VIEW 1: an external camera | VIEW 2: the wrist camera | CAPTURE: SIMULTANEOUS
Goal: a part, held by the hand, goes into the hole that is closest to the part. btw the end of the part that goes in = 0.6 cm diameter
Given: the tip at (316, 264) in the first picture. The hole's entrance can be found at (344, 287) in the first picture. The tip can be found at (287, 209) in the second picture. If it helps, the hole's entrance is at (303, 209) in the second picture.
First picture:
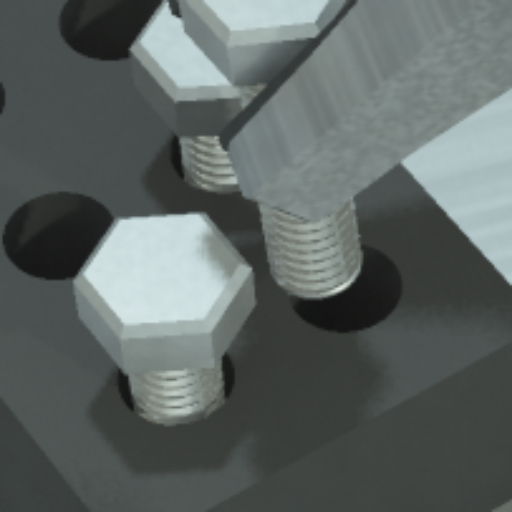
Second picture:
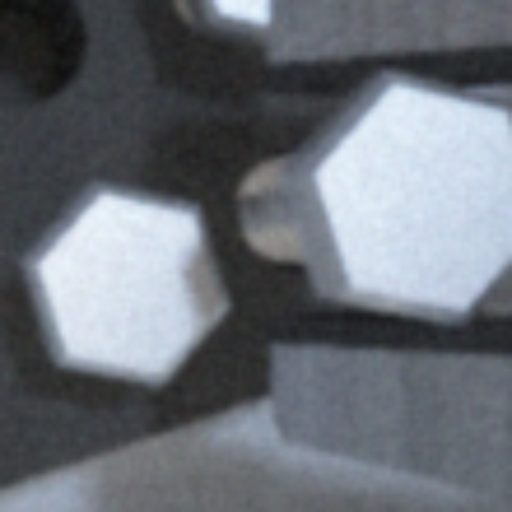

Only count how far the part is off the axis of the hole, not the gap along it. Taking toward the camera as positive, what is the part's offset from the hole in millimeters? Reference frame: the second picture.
2 mm
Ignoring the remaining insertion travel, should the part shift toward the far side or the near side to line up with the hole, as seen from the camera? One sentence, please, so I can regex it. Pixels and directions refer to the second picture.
It should shift toward the far side.
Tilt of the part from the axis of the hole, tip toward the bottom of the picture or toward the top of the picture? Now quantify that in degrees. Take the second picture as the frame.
1° down
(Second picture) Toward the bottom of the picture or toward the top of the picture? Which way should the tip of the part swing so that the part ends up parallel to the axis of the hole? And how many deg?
1° up
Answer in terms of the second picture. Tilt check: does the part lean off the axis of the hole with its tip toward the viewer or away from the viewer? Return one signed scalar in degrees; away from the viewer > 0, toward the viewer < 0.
3
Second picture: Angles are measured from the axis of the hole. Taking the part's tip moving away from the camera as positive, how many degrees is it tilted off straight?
3°
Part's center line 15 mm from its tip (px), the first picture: (290, 105)
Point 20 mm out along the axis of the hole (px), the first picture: (330, 72)
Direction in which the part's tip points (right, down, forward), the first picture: [0.06, 0.55, 0.83]
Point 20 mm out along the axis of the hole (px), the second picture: (424, 206)
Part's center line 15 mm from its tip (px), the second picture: (356, 204)
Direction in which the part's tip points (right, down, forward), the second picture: [-0.12, 0.00, 0.99]
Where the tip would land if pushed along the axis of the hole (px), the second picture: (274, 209)
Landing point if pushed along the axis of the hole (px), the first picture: (318, 293)
